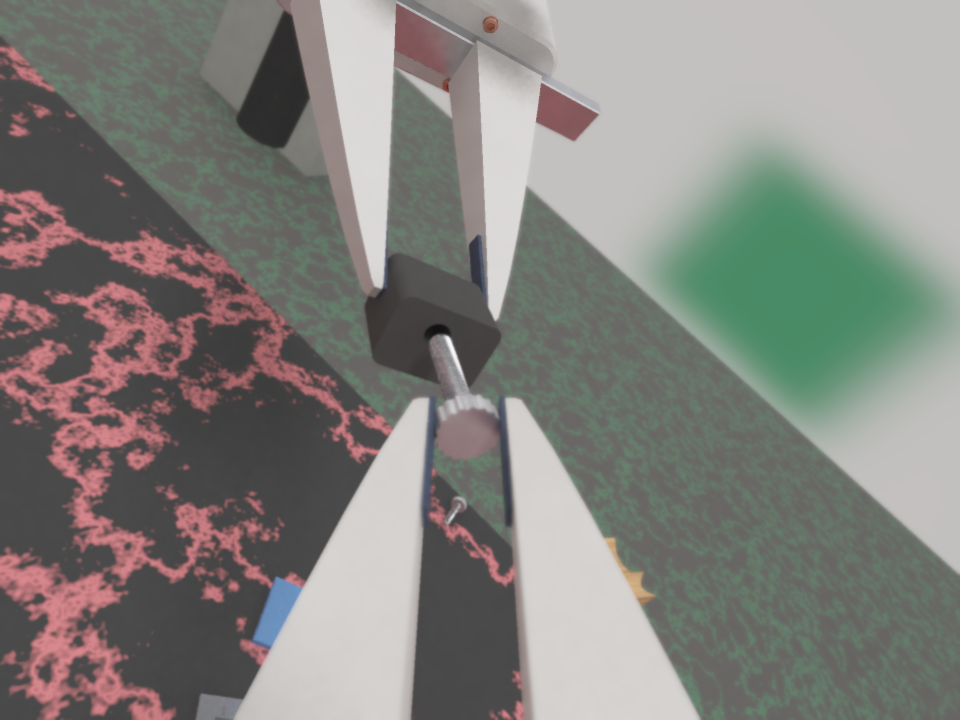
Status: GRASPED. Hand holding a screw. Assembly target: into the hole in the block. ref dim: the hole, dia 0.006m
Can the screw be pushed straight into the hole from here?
Yes. It's lined up and straight, so slide it straight in.

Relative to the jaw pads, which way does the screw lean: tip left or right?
left

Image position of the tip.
(439, 343)

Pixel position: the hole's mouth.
(437, 335)

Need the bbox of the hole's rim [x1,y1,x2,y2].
[423, 323, 450, 347]

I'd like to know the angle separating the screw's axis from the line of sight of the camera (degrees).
34.3 degrees

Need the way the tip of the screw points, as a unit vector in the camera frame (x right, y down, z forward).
[-0.21, -0.56, 0.80]

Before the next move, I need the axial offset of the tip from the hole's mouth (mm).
3.3 mm

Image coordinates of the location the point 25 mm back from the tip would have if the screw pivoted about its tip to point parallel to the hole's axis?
(463, 418)

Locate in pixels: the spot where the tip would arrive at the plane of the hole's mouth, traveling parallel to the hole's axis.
(437, 335)
